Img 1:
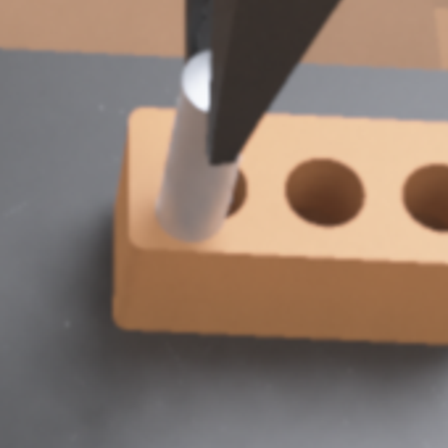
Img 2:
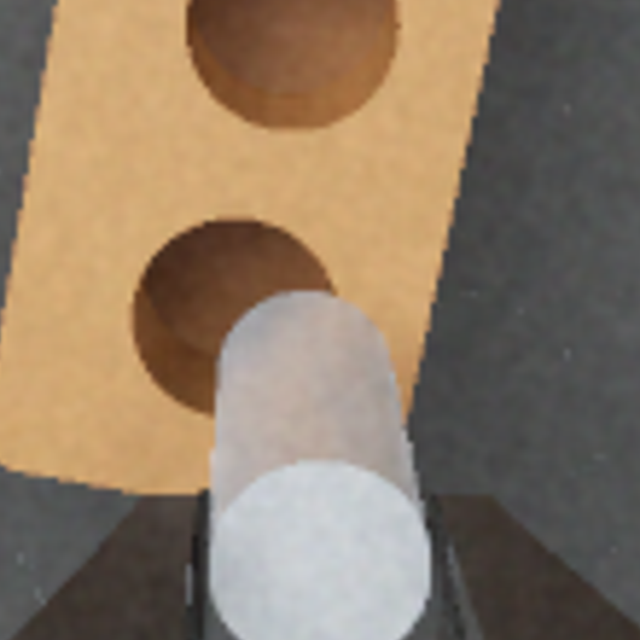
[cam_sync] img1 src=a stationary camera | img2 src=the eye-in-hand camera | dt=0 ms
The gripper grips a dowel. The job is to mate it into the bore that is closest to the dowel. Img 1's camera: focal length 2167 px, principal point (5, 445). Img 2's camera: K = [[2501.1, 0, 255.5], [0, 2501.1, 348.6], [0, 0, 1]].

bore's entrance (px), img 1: (207, 186)
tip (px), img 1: (190, 212)
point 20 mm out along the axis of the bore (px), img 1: (220, 130)
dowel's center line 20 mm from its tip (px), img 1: (203, 157)
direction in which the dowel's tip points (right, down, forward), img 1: [-0.05, 0.43, 0.90]
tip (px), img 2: (305, 375)
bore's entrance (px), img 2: (235, 319)
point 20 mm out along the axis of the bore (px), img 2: (232, 388)
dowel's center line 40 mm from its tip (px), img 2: (318, 543)
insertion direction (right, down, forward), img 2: [0.00, -0.26, 0.97]
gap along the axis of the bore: 0 mm
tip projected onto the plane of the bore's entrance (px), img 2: (305, 375)
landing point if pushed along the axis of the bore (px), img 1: (190, 212)
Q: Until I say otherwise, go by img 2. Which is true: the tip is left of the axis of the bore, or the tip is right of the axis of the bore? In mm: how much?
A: right, 6 mm
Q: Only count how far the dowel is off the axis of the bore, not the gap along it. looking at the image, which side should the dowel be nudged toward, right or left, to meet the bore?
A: left
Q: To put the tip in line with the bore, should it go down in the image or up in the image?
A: up
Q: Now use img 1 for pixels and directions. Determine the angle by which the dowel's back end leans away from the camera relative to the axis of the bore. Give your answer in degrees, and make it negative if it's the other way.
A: 0
